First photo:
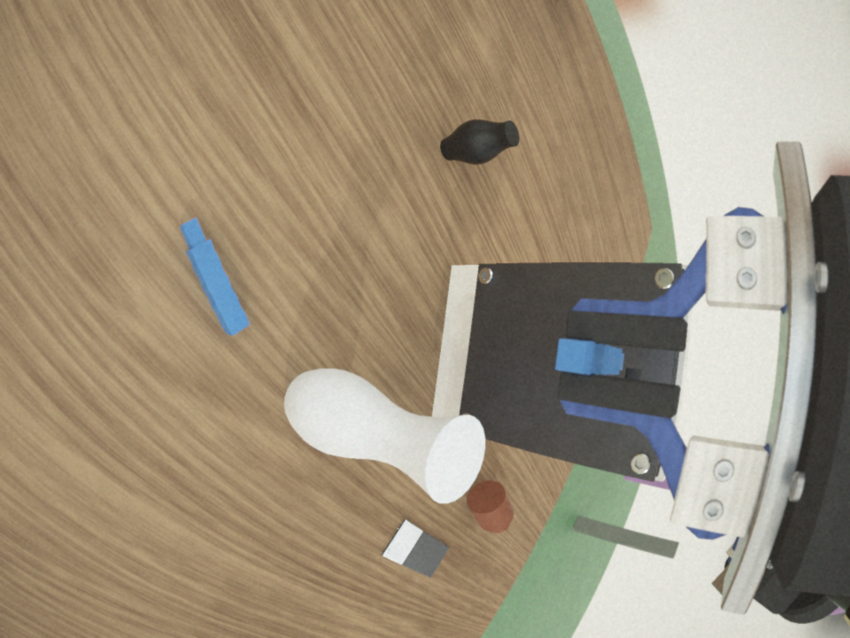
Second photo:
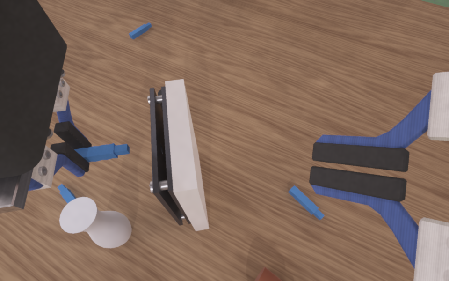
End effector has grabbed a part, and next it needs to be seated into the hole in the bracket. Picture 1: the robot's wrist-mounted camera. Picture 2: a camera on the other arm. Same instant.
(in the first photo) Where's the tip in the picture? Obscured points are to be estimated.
(615, 361)

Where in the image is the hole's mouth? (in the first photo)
(632, 377)

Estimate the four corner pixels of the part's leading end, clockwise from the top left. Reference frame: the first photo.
(609, 352), (624, 353), (622, 370), (607, 368)

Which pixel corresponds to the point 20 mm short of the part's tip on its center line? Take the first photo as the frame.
(594, 358)

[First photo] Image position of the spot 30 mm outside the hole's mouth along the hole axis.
(606, 377)

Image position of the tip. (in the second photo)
(128, 148)

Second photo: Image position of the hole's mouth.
(156, 149)

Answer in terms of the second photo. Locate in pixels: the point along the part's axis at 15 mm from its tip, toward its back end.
(103, 152)

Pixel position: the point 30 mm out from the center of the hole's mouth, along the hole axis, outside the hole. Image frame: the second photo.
(106, 157)

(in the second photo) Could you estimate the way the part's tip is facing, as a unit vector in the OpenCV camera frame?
[0.98, -0.15, 0.09]

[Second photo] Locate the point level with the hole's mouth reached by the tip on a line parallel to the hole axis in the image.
(156, 144)

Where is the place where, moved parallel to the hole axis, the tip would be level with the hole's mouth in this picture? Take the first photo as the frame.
(629, 362)

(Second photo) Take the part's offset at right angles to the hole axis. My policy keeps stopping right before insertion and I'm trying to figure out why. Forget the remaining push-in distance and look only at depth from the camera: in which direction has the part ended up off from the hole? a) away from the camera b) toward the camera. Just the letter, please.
a

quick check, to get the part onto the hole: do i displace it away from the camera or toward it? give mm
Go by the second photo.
toward the camera, 4 mm

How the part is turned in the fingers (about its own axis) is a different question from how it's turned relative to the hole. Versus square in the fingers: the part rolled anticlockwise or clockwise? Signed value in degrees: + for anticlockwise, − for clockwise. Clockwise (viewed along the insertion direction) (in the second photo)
0

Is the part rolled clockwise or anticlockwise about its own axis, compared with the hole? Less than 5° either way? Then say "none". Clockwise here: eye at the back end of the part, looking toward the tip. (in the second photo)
none

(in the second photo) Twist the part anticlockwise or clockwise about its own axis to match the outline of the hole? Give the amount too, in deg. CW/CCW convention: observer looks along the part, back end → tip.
0°

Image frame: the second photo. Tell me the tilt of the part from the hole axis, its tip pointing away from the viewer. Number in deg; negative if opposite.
0
